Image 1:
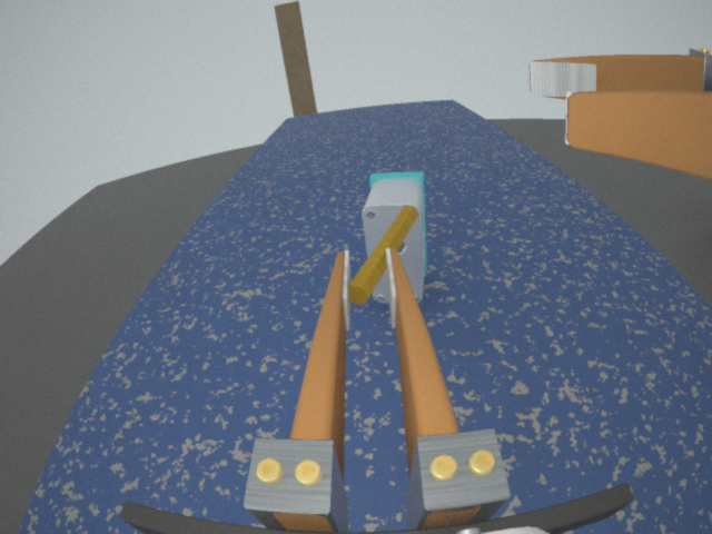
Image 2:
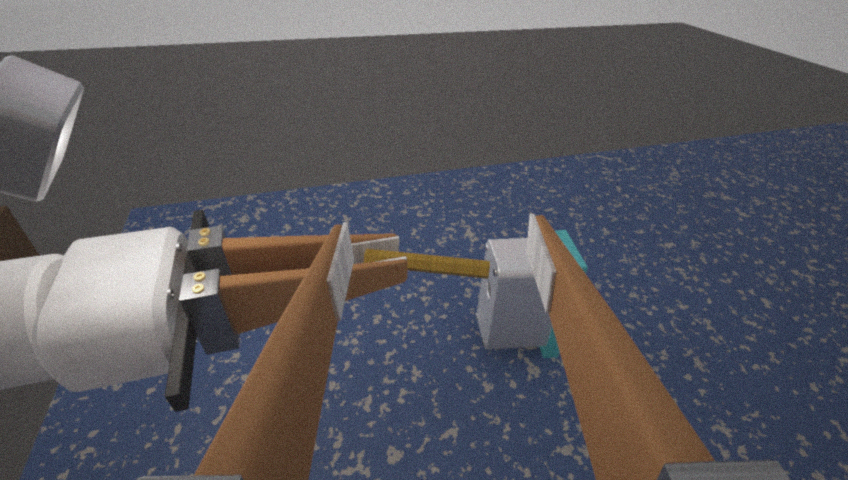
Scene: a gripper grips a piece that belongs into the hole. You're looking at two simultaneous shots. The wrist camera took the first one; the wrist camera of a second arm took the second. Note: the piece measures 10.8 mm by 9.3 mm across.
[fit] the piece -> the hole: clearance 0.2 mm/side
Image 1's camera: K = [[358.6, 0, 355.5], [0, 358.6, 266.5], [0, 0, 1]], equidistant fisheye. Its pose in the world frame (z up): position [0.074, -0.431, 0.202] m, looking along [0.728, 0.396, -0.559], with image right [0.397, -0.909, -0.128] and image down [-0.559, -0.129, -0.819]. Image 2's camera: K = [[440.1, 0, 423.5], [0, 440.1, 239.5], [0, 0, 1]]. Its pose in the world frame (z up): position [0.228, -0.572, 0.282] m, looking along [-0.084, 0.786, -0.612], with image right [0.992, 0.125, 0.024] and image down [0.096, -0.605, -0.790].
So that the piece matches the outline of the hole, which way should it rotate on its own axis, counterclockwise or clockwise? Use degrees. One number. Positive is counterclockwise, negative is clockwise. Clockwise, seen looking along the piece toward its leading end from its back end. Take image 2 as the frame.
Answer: 1

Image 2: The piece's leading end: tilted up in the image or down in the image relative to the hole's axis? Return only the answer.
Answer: down

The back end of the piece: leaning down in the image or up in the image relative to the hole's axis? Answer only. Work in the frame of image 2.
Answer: up

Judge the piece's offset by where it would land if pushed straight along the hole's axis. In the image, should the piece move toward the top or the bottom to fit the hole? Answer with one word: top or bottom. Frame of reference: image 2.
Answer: bottom

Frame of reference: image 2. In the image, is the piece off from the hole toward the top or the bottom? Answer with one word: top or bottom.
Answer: top

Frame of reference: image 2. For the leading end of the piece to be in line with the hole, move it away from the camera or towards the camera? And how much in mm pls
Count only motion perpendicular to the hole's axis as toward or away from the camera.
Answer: away, 24.1 mm

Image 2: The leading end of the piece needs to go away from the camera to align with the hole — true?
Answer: yes

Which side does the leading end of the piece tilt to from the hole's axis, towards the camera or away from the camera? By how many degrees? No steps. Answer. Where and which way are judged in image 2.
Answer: towards, 10°

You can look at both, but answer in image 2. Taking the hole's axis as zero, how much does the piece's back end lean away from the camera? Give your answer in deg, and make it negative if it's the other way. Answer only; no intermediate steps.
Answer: 10
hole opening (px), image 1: [396, 246]
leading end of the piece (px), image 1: [409, 213]
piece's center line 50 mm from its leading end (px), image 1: [377, 263]
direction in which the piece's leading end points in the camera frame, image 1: [0.41, -0.56, 0.72]
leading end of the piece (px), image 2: [489, 269]
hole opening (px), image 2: [488, 288]
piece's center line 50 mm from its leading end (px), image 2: [404, 261]
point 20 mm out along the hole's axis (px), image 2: [457, 290]
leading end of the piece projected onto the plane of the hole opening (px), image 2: [497, 269]
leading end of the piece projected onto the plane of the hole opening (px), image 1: [410, 209]

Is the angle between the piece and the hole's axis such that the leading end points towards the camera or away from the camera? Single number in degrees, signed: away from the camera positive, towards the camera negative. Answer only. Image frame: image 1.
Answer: -3

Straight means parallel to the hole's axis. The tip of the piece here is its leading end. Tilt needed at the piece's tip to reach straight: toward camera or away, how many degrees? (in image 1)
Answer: Away, 3°

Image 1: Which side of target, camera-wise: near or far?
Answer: Near.
